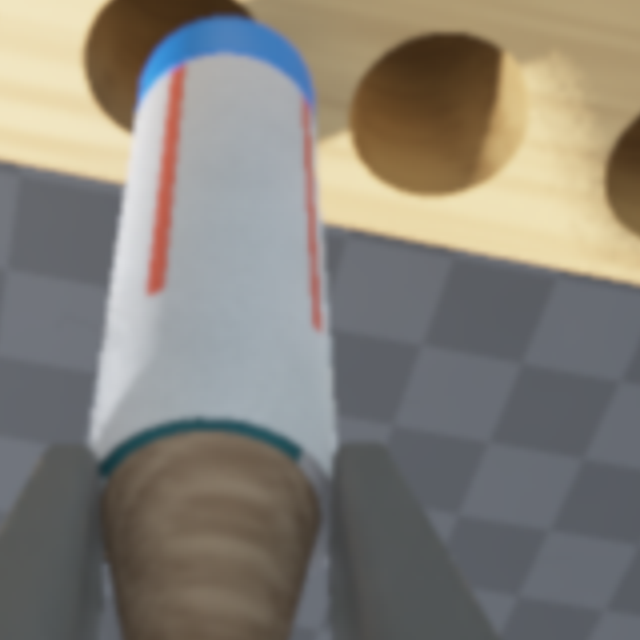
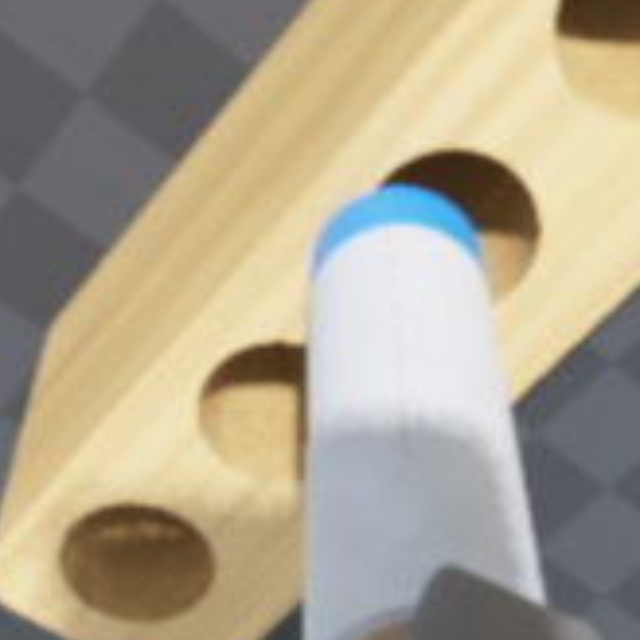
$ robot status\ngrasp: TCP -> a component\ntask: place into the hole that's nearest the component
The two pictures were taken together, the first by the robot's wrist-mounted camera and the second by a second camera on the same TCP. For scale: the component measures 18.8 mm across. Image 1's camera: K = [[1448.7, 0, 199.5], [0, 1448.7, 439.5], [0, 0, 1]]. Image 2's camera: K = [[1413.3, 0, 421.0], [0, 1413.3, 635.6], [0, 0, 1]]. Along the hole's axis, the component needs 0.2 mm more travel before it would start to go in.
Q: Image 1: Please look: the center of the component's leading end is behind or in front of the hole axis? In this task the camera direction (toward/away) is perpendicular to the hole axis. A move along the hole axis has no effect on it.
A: Behind
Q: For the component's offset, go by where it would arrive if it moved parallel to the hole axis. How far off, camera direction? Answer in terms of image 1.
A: 3 mm too far from the camera.
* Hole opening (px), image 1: (174, 63)
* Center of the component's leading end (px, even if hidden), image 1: (227, 96)
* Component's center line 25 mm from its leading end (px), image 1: (222, 213)
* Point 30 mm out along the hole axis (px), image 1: (161, 202)
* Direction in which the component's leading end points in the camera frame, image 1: [0.03, -0.63, 0.78]
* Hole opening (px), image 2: (450, 236)
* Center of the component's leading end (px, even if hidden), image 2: (395, 265)
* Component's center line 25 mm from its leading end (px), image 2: (405, 386)
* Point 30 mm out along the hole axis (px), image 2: (473, 385)
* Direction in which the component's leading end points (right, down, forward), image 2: [-0.05, -0.66, 0.75]
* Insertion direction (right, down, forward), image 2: [-0.06, -0.67, 0.74]
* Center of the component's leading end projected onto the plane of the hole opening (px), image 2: (395, 264)
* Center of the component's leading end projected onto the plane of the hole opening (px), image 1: (227, 95)
